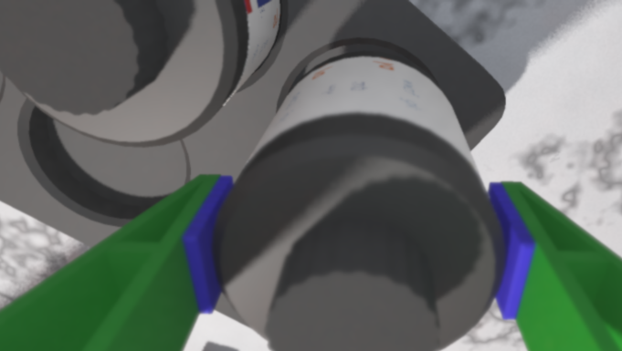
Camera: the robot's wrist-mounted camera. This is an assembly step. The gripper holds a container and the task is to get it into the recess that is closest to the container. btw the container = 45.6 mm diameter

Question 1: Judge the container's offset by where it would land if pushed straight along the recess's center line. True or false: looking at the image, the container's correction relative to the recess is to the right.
False

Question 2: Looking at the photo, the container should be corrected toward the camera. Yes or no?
No

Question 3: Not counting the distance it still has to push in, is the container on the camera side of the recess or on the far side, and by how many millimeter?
On the camera side, 3.2 mm.

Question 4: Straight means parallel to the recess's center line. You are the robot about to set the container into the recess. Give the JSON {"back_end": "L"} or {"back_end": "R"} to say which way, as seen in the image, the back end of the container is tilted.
{"back_end": "L"}

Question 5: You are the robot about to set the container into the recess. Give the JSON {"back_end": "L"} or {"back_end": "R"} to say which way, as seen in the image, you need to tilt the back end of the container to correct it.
{"back_end": "R"}
